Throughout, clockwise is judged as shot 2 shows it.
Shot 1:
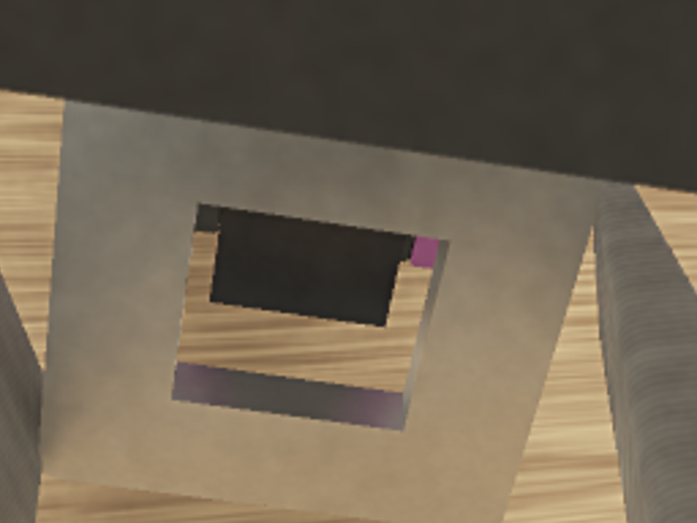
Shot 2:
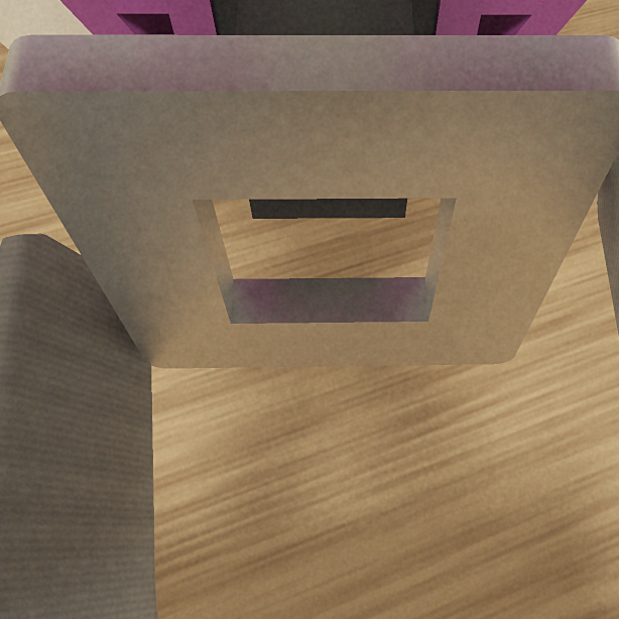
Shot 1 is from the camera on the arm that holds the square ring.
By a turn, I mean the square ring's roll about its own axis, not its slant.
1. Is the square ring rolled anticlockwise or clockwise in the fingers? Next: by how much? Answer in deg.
clockwise, 18°

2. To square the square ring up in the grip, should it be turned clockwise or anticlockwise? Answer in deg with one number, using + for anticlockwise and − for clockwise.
18
